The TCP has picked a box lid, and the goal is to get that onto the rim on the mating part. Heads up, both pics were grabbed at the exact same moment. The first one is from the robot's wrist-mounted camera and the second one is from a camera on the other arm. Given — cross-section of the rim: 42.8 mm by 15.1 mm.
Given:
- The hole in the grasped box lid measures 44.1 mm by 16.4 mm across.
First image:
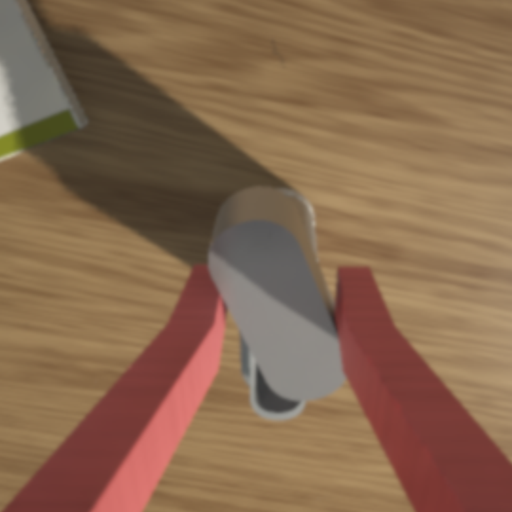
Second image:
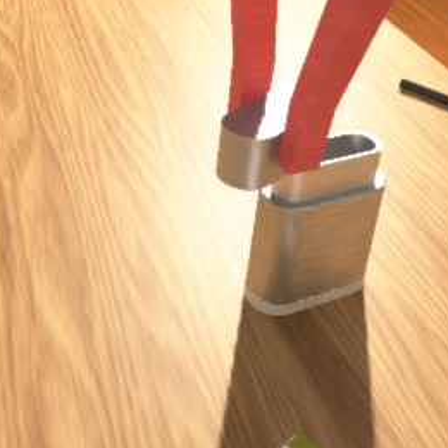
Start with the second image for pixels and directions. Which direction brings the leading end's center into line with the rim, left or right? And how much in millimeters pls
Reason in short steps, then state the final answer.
Leading end at (269, 160), rim at (330, 148)
Gap along the axis ≈ 0.4 mm
Pushed straight on, it lands at (269, 161)
Its miss has a component of 57.6 px left
Scale that way ≈ 2.93 px/mm
Offset = 57.6 / 2.93 = 19.7 mm
Answer: 19.7 mm right
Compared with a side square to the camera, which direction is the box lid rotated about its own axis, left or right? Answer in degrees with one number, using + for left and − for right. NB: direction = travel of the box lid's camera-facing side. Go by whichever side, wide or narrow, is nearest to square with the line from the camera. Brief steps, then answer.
Across its leading end, its midline runs from (247, 149) to (293, 171)
Square to the camera, that would run from (241, 155) to (297, 164)
So it's rolled about 31° left
Answer: 31
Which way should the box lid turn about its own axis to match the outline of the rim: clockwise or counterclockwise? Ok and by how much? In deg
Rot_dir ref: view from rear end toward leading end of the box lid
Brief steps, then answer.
Across its leading end, its midline runs from (247, 149) to (293, 171)
Matched to the rim, that would run from (254, 146) to (285, 174)
So it's rolled about 22° counterclockwise
Answer: 22 deg clockwise
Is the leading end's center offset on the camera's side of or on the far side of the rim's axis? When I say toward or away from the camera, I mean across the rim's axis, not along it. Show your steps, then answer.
The second image: leading end at (269, 160), rim at (330, 148)
The first image: leading end at (281, 276), rim at (278, 359)
Let g be the gap along the axis, d the offset away from the second image's camera, and s the offset to the right in the second image
s ≈ -19.7 mm
In the second image it looks -7.6 mm out along the axis: 0.87 g + 0.49 d + 0.02 s = -7.6
In the first image it looks 0.5 mm across the axis (right is positive): 0.78 d - 0.63 s = 0.5
Solving: g = 0.3 mm, d = -15.3 mm
Answer: Camera's side
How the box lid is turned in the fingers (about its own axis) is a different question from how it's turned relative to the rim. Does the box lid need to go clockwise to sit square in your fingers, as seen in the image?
Yes
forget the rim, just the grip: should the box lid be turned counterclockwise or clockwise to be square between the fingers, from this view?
clockwise
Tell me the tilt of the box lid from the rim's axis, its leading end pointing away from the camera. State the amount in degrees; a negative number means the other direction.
-1
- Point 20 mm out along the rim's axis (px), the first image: (277, 410)
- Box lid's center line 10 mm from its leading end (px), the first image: (281, 297)
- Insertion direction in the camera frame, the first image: [0.03, -0.52, 0.86]
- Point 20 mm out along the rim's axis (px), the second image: (339, 98)
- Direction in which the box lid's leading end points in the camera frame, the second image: [-0.10, 0.90, 0.43]
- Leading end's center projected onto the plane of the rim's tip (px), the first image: (281, 275)
